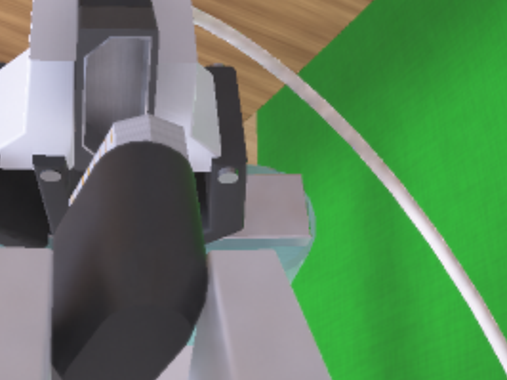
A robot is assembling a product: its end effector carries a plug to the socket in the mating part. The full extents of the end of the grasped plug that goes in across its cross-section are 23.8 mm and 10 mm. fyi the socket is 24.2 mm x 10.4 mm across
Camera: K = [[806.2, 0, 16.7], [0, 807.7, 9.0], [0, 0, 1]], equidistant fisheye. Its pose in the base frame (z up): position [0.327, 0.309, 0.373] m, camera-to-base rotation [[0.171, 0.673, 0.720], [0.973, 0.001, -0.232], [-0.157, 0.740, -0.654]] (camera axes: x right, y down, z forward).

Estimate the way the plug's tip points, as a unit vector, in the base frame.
[0.34, -0.13, -0.93]
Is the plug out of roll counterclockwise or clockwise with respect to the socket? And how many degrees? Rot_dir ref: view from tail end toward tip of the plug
23 deg clockwise
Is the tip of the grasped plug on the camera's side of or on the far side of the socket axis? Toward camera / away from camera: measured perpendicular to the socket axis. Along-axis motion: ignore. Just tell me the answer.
Far side
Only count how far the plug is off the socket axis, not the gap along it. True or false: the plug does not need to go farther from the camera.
True
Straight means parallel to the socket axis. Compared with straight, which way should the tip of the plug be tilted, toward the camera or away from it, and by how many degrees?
Away from the camera, 7°
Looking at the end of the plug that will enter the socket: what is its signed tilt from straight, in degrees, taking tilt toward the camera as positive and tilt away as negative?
7°
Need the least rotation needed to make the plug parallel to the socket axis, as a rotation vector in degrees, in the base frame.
[-1, -7, 1]
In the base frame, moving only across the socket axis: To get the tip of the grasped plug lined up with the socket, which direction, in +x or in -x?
-x
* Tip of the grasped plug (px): [120, 171]
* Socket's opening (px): [115, 103]
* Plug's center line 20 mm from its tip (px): [123, 260]
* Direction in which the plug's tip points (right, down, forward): [0.08, -0.46, 0.89]
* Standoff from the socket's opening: 15.0 mm
